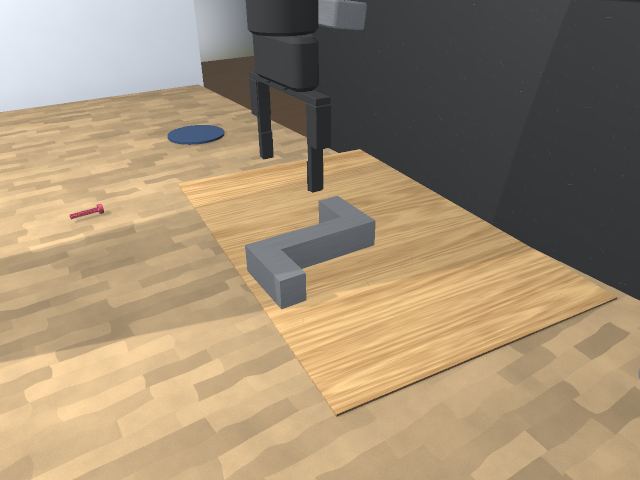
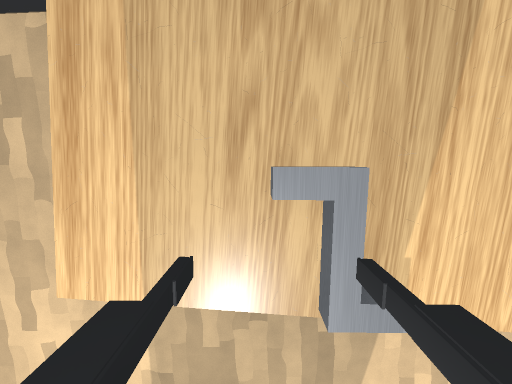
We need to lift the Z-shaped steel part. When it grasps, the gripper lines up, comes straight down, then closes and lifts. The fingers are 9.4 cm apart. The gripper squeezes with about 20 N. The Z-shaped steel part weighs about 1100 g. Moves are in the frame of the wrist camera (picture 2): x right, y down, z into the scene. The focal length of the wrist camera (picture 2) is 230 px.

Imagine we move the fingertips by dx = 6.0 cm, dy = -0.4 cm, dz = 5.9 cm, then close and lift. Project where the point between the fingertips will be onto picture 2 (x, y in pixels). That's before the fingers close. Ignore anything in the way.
[340, 238]

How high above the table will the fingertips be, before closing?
0.6 cm

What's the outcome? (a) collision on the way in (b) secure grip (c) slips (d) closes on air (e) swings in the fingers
b

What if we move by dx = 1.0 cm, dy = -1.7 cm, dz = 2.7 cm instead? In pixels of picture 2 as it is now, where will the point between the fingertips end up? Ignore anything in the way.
[285, 230]

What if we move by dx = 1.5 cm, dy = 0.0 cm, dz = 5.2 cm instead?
[288, 245]

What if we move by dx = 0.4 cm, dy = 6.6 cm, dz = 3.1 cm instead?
[276, 344]

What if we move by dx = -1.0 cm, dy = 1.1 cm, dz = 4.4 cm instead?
[256, 263]
